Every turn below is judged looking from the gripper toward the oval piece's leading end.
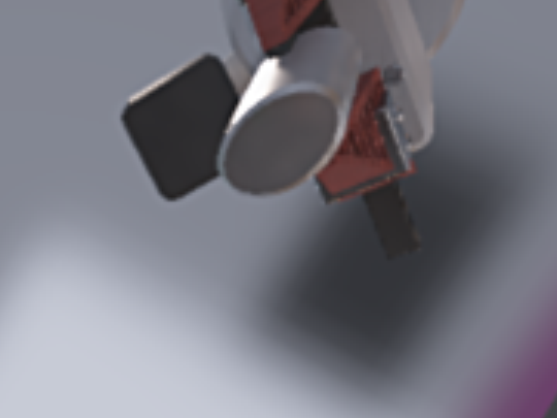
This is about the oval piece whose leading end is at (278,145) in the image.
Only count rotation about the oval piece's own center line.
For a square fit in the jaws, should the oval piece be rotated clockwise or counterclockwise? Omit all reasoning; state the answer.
Counterclockwise
